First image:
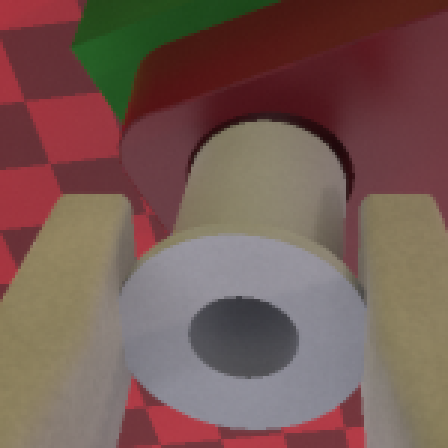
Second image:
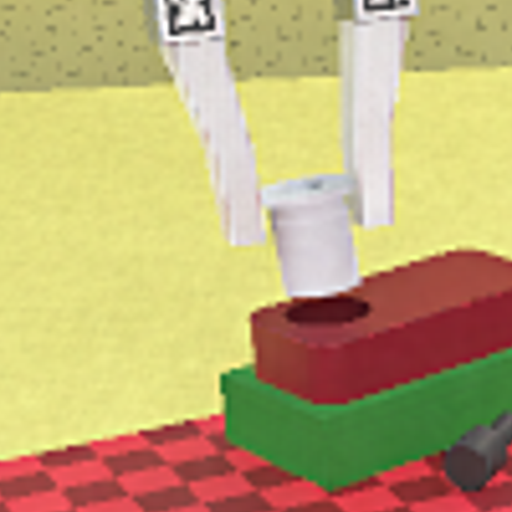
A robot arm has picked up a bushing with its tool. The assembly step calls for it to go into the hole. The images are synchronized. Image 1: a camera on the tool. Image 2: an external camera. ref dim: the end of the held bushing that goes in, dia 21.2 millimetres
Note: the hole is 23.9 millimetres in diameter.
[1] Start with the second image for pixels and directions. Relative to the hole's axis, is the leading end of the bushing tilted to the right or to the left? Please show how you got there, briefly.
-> Leading end at (322, 287)
20 mm back along its center line: (309, 216)
If it were straight, that would be at (315, 217)
The difference has a component of 6.3 px to the left
At about 3.7 px/mm, that's 6.3 / 3.7 = 1.7 mm
Its back end leans asin(1.7 / 20) = 5° that way, so its leading end points to the right
So: Right

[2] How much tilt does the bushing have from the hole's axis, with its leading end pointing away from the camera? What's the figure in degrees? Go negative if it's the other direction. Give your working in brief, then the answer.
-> If it were straight, the bushing would be seen about 71° from end-on
It's seen about 77° from end-on
Its back end leans 77 - 71 = 6° further from the camera, so its leading end points nearer to the camera
So: -6

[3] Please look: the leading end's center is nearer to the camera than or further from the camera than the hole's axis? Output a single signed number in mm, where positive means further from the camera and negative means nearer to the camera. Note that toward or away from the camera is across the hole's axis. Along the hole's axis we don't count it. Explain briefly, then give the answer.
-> The second image: leading end at (322, 287), hole at (327, 311)
The first image: leading end at (268, 188), hole at (270, 179)
Let g be the gap along the axis, d the offset away from the second image's camera, and s the offset to the right in the second image
s ≈ -0.8 mm
In the second image it looks 6.7 mm out along the axis: 0.95 g + 0.33 d = 6.7
In the first image it looks 1.2 mm out along the axis: 0.66 g - 0.75 d + 0.1 s = 1.2
Solving: g = 5.9 mm, d = 3.4 mm
So: 3.4
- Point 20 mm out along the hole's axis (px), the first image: (266, 285)
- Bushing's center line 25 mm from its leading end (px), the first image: (246, 318)
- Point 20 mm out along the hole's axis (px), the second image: (321, 241)
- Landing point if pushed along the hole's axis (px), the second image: (324, 307)
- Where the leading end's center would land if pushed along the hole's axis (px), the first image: (269, 160)
